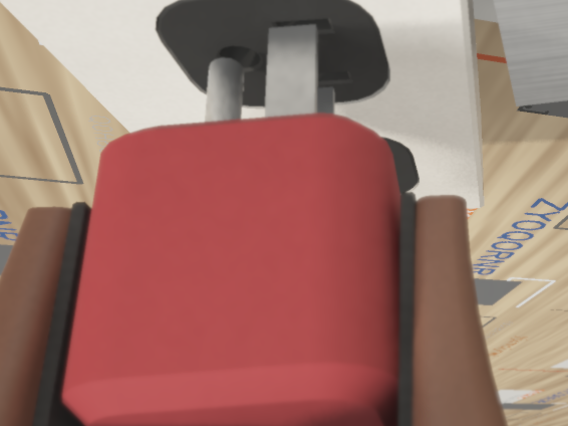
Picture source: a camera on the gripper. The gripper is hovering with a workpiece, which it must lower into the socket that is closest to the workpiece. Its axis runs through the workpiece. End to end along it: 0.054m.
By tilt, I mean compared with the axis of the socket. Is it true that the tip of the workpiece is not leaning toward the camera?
Yes

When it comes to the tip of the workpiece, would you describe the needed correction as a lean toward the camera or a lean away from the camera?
Toward

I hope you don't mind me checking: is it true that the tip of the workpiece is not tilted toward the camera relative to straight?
Yes

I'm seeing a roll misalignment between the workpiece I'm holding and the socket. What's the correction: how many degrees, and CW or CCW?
2° CCW

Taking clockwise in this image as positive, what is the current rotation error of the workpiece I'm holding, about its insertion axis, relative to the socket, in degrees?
+2°

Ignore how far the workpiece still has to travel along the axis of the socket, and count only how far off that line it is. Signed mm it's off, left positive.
1.6 mm
